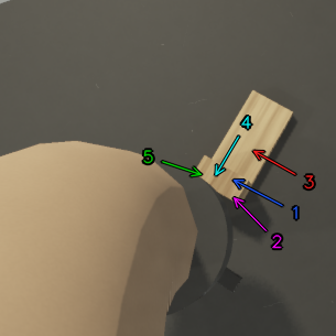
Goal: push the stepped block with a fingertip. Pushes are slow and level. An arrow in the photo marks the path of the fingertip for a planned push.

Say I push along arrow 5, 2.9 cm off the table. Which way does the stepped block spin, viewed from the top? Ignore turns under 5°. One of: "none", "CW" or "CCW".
CCW
